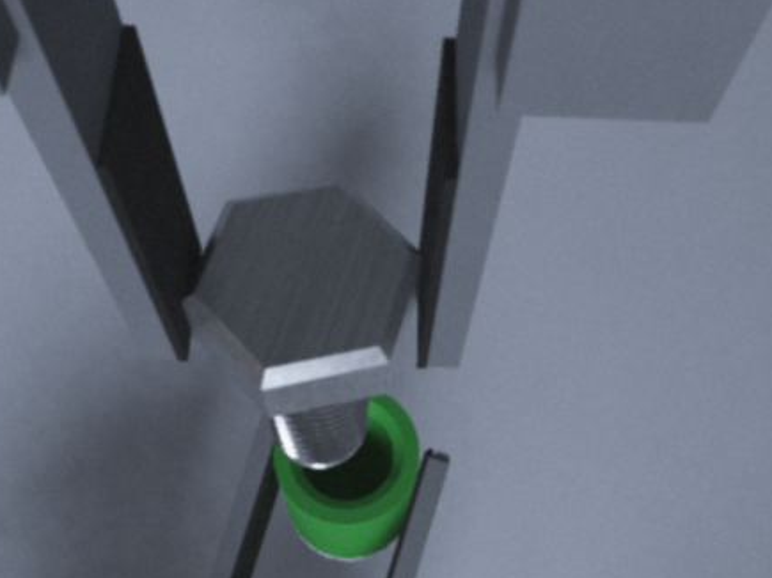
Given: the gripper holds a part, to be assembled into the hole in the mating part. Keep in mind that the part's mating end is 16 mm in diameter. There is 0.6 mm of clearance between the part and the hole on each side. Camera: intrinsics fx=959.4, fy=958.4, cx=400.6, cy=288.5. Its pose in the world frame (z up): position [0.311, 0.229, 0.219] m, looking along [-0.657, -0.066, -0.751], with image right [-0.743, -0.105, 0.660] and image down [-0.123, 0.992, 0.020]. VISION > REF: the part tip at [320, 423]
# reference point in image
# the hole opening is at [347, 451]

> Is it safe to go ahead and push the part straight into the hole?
Not yet. Move the part 4.0 mm right. Then slide it straight in.

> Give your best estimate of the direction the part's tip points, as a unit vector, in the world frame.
[-0.61, 0.39, -0.69]

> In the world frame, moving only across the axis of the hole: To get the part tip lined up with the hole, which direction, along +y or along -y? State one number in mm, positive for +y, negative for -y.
-1.3

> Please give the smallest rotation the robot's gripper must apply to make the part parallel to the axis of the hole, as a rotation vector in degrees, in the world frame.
[0, 1, 0]

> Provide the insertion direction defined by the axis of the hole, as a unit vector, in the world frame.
[-0.62, 0.39, -0.68]

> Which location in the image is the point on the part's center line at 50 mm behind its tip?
[305, 286]

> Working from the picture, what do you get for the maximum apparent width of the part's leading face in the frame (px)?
88 px

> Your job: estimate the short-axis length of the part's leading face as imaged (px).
83 px

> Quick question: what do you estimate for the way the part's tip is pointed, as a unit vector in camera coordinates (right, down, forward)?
[-0.04, 0.45, 0.89]

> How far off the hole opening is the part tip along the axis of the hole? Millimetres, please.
18.8 mm

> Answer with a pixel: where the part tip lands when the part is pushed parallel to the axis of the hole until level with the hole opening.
[325, 456]

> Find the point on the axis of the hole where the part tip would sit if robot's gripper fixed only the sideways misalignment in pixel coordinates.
[344, 417]
